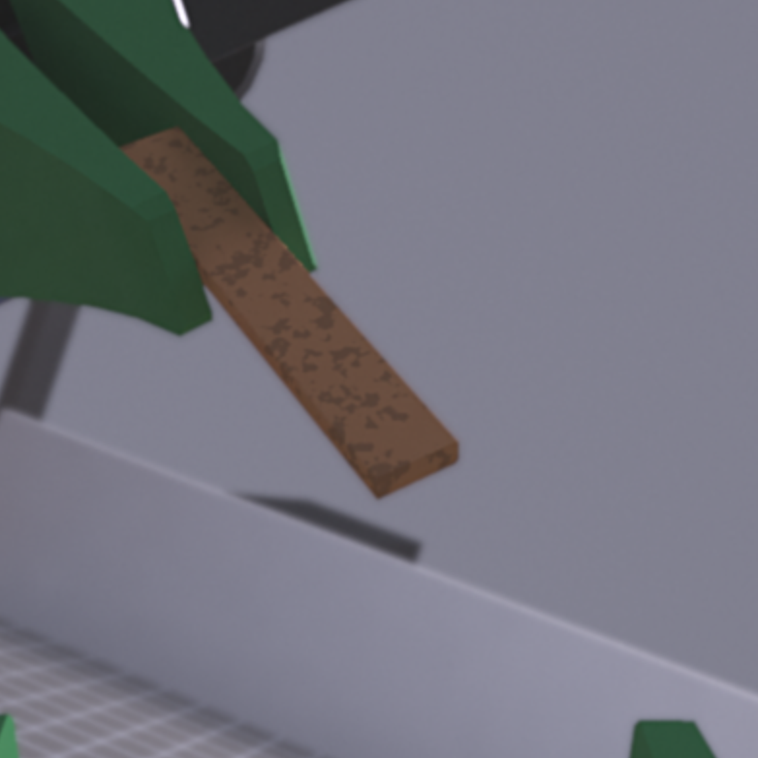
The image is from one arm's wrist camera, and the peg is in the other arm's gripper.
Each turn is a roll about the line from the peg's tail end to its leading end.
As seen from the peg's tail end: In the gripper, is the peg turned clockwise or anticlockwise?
Anticlockwise

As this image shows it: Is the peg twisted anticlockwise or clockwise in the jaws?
Clockwise

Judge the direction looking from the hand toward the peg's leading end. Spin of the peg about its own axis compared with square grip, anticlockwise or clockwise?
Anticlockwise

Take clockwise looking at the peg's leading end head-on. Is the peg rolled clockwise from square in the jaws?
Yes
